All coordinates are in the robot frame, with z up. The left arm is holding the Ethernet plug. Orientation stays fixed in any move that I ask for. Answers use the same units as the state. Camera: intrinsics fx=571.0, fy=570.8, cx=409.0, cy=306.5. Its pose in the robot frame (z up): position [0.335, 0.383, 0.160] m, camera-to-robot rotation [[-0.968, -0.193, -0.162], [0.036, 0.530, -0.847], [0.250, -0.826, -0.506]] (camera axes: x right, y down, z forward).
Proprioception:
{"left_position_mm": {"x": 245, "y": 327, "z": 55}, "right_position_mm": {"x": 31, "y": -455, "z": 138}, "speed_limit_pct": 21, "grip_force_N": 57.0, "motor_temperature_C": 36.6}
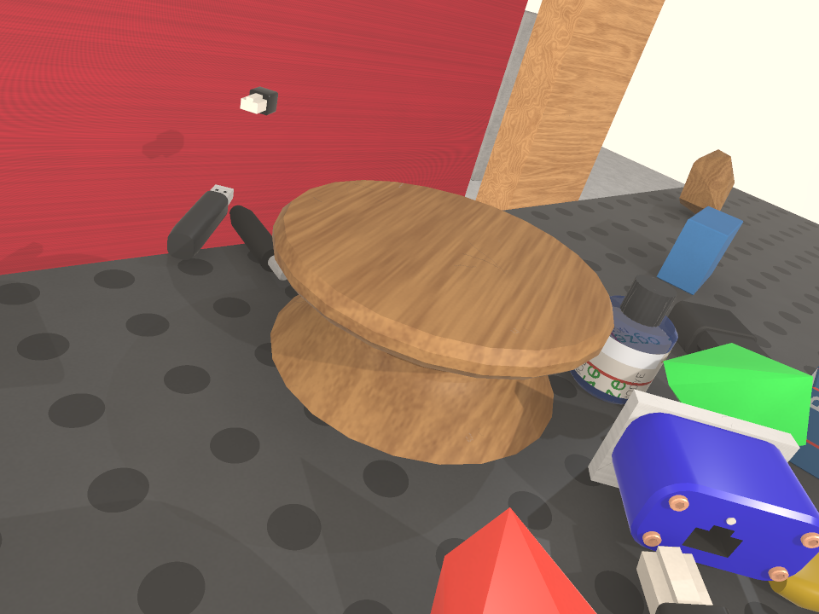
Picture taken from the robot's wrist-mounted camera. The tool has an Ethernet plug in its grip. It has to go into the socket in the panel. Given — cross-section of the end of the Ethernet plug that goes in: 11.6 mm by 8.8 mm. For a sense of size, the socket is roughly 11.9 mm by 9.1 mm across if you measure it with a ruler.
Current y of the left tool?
327
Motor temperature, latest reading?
36.6 C
